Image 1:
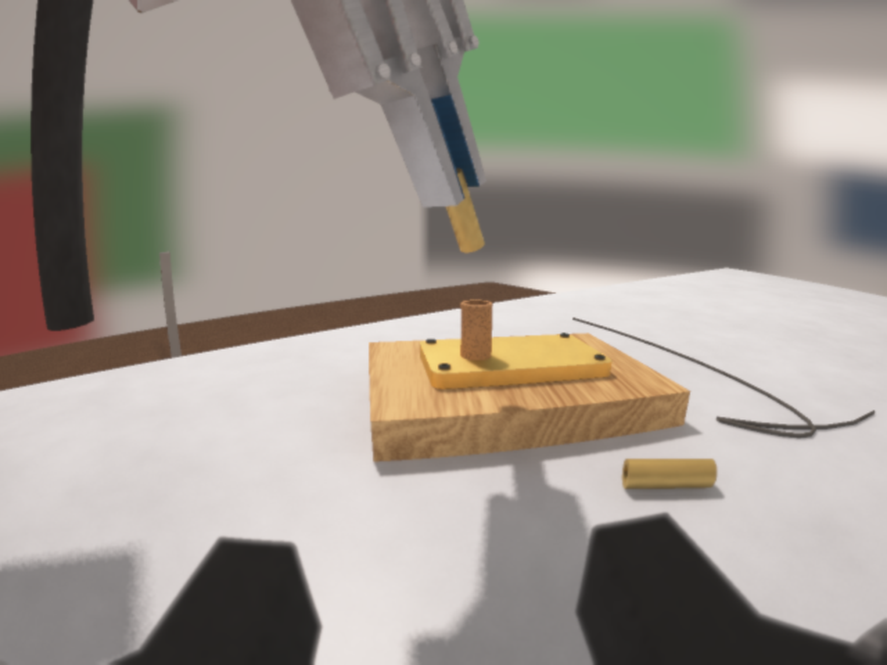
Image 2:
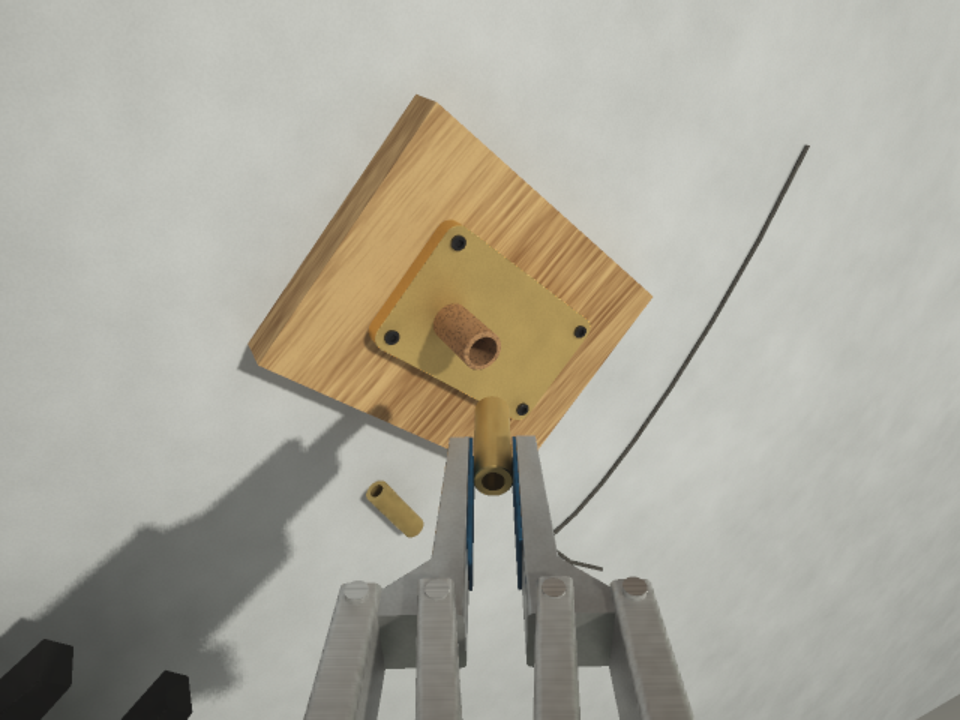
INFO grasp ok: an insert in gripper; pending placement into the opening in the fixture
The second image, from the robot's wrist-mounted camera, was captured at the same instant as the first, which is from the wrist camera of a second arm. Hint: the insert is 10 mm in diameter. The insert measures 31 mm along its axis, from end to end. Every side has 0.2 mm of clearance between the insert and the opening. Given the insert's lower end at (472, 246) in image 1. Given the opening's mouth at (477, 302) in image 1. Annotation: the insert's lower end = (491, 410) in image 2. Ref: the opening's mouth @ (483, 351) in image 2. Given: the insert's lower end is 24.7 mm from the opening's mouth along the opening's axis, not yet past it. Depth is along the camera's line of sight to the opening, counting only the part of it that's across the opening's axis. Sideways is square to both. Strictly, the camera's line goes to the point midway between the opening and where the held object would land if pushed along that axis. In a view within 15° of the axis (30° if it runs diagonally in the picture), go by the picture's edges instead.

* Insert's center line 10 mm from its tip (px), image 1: (465, 223)
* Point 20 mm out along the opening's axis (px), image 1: (477, 255)
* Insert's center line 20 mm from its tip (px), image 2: (492, 453)
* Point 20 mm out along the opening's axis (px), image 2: (514, 381)
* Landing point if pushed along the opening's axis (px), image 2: (454, 371)
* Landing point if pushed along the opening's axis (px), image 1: (471, 307)
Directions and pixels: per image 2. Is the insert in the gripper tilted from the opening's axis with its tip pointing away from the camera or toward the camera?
Away
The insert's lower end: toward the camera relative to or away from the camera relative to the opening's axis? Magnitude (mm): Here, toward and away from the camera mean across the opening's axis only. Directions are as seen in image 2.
2.7 mm toward
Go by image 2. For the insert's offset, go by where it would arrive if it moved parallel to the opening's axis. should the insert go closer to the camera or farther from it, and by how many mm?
farther from the camera, 2.7 mm
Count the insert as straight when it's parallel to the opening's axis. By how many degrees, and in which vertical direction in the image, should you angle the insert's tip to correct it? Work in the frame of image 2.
21.8° down
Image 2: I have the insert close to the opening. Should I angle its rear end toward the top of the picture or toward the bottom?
Top
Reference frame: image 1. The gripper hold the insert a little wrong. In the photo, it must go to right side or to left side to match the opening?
Right side
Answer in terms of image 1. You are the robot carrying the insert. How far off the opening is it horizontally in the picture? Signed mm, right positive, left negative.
-2.3 mm
